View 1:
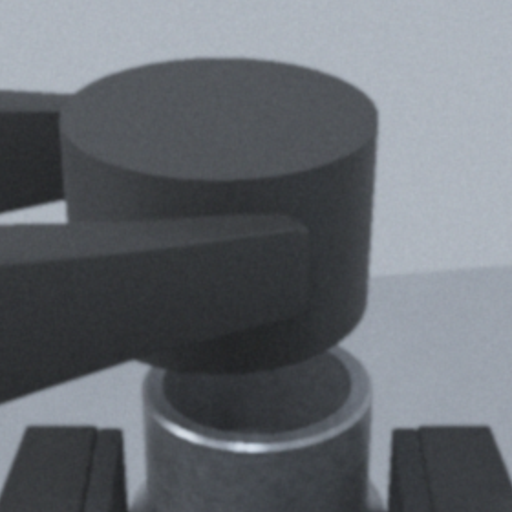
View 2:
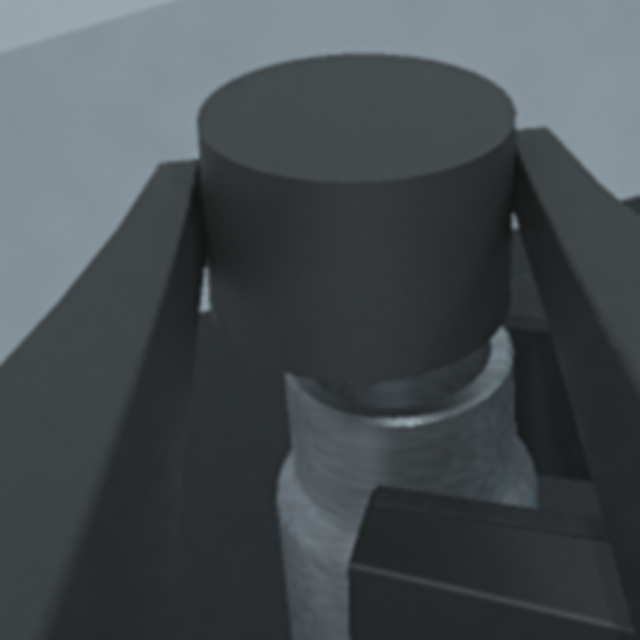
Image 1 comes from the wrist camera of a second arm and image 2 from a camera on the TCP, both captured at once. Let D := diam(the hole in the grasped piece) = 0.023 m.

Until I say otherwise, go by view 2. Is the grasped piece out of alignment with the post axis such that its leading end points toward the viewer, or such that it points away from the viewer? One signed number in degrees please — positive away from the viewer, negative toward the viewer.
0
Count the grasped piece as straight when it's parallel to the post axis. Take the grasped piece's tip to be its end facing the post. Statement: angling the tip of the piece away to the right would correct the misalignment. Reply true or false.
true
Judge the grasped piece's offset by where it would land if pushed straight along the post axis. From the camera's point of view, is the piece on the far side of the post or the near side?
The near side
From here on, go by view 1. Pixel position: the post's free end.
(256, 380)
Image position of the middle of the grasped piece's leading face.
(220, 294)
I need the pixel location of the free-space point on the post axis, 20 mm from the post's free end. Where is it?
(256, 176)
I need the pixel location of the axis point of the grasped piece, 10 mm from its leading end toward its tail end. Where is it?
(219, 193)
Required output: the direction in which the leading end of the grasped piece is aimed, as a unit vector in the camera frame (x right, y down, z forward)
[0.00, 0.87, 0.50]
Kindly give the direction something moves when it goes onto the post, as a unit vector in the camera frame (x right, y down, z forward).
[0.01, 0.89, 0.46]
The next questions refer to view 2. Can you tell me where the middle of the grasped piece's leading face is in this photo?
(360, 293)
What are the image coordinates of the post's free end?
(397, 348)
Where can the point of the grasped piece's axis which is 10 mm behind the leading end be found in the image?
(358, 191)
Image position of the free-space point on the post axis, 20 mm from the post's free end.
(384, 151)
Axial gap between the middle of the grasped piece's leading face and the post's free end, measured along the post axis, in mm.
7.7 mm
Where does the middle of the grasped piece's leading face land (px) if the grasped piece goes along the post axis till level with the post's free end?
(366, 367)
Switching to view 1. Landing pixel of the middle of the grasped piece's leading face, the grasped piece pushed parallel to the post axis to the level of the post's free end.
(221, 368)
